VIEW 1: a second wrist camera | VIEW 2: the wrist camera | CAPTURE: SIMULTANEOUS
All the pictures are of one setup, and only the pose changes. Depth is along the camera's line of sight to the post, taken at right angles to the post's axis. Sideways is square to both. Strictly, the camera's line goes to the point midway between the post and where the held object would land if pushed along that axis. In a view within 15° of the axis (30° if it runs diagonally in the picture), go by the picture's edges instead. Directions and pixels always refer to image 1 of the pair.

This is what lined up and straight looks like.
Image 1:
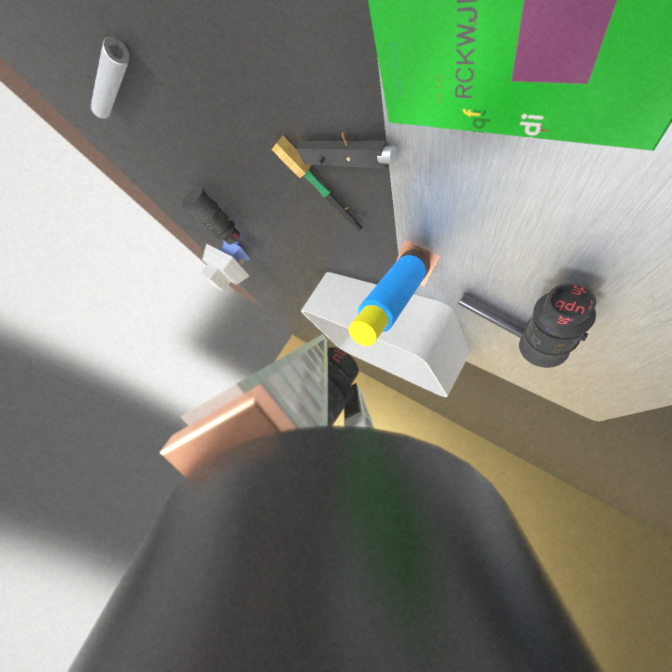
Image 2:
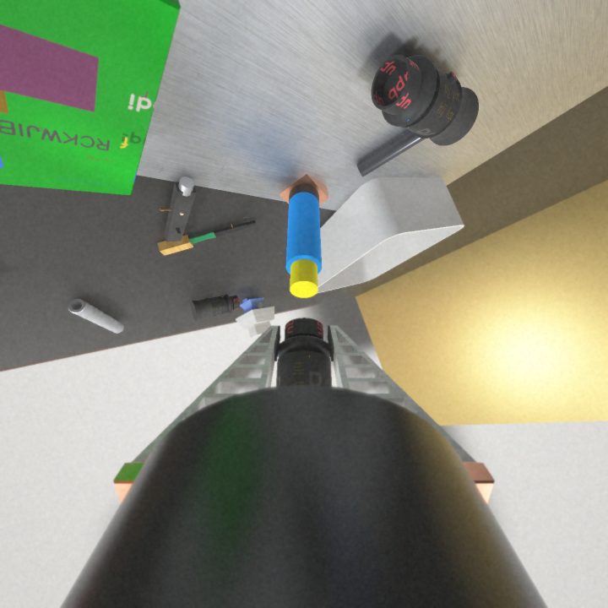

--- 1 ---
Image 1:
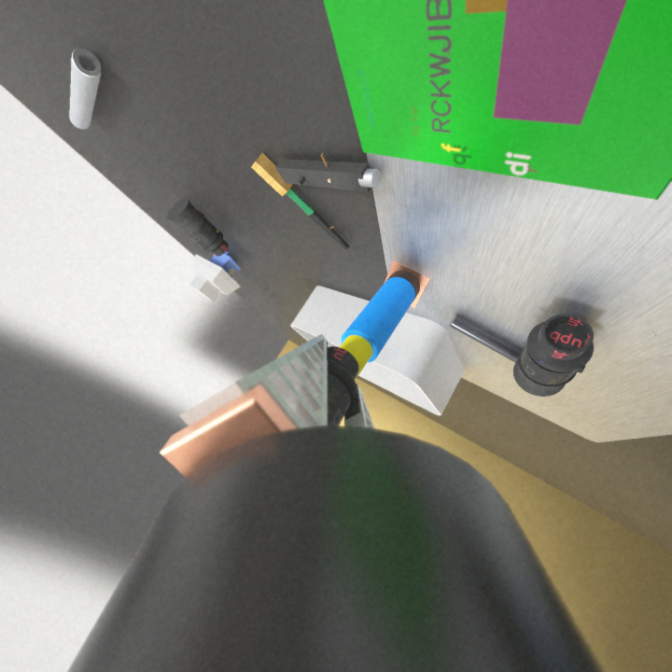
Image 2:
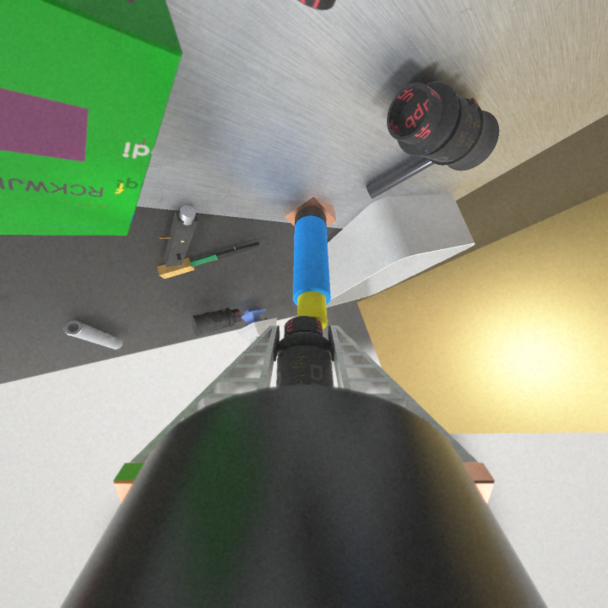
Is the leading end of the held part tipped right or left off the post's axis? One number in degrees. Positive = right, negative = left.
-4
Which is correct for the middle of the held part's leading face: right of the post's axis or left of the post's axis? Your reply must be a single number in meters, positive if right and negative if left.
-0.003
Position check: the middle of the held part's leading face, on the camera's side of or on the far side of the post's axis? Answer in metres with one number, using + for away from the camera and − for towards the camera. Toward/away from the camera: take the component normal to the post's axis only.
-0.005
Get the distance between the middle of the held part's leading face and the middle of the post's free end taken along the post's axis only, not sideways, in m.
0.003 m

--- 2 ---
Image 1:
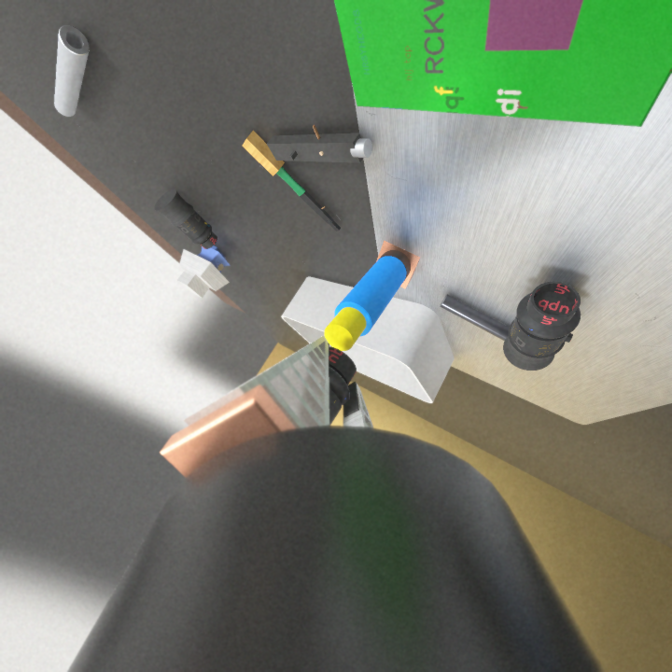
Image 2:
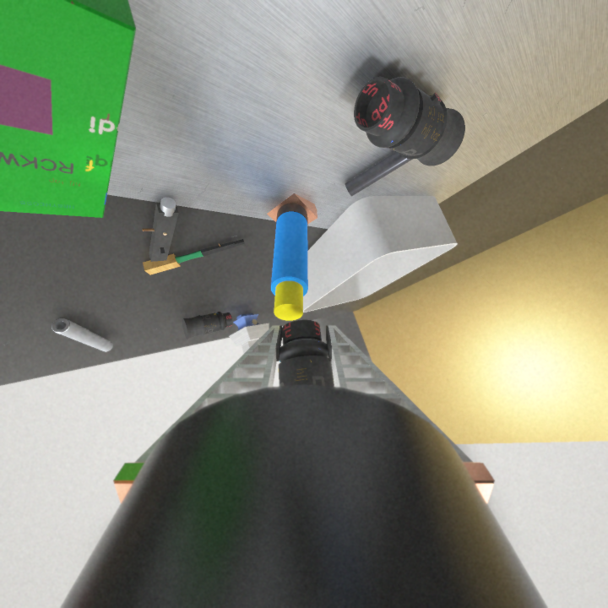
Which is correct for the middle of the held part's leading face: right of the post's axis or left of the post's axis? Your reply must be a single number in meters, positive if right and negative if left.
0.007
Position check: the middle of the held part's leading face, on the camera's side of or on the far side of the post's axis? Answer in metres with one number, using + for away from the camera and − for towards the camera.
0.002
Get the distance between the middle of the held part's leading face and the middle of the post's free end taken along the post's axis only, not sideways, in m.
0.012 m

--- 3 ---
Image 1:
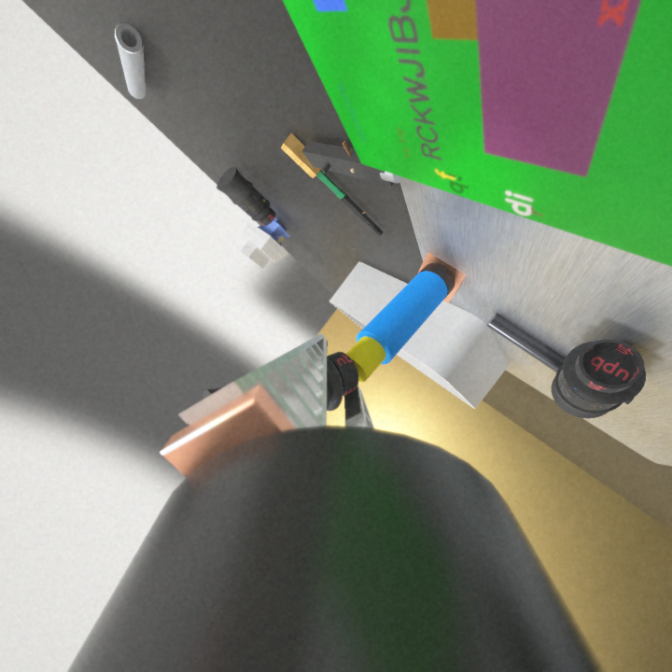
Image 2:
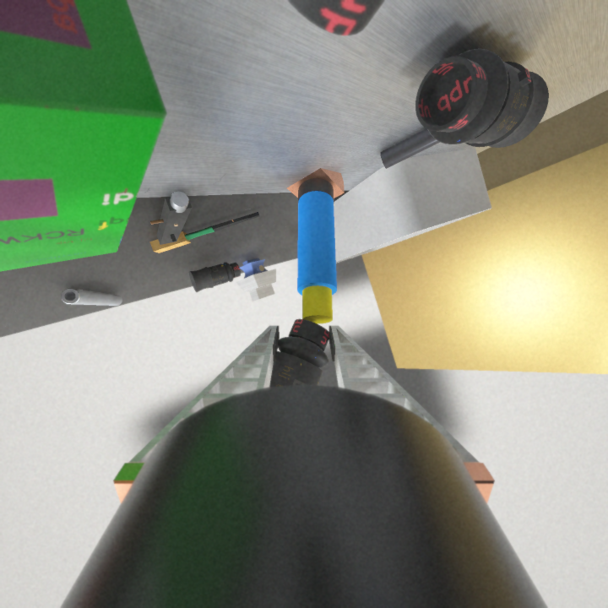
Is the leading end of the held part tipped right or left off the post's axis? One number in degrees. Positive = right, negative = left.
19
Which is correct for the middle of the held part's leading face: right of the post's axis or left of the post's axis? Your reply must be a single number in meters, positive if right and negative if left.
-0.003
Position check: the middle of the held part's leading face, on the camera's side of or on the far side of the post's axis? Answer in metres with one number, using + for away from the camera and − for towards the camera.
-0.001
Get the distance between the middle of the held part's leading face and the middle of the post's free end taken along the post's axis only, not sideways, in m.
0.005 m

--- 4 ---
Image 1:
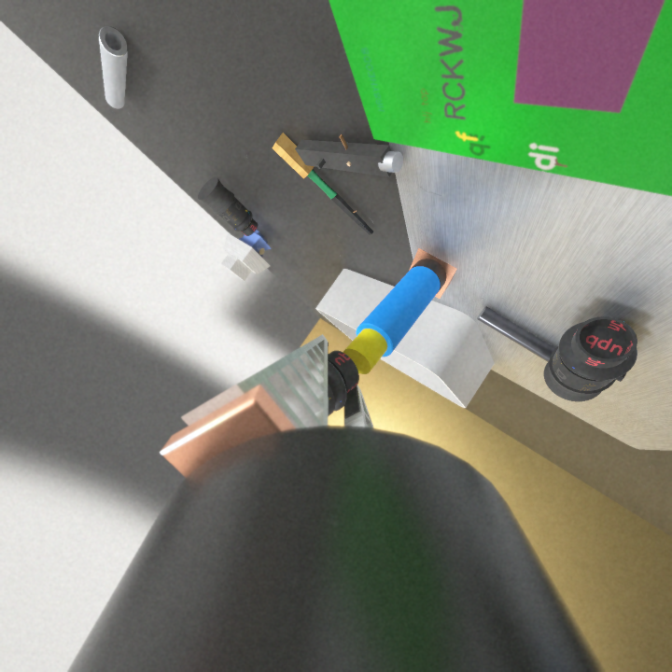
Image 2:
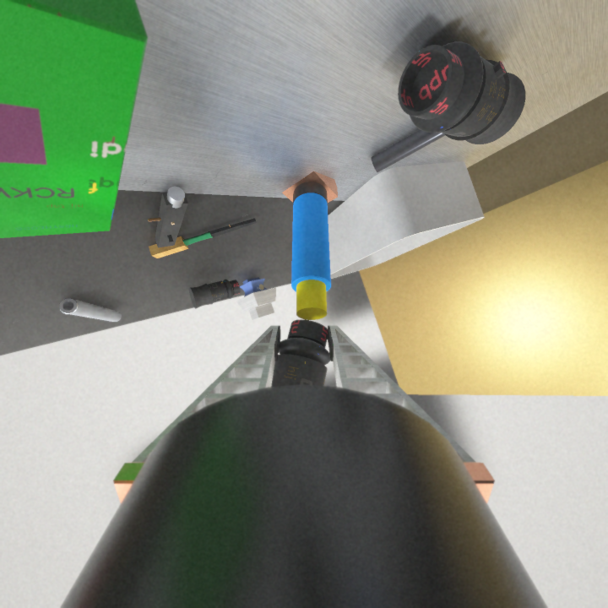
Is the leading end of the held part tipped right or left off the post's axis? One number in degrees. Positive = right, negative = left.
12
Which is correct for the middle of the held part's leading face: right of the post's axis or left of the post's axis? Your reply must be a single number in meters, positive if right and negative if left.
-0.003
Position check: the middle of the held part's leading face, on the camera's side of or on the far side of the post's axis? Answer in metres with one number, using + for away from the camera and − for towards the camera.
0.003
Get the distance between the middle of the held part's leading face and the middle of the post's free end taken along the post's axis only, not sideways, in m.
0.007 m

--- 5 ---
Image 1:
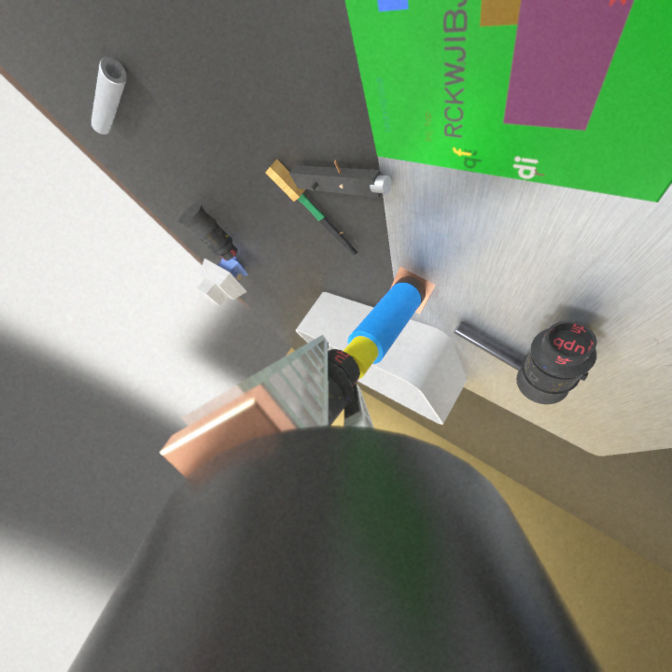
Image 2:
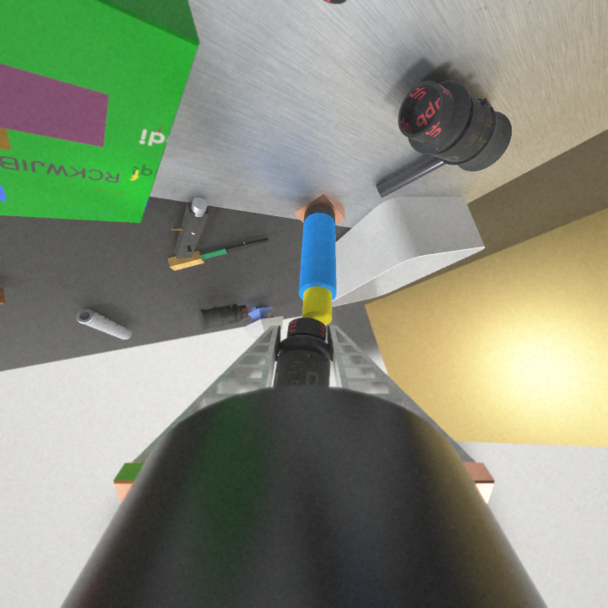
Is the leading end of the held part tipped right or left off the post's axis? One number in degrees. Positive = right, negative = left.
2
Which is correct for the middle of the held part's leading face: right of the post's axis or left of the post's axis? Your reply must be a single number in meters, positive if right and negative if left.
-0.004
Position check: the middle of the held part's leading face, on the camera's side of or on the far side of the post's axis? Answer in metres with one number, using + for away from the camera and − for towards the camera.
-0.005
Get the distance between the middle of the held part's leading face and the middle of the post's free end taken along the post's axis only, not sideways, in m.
0.007 m
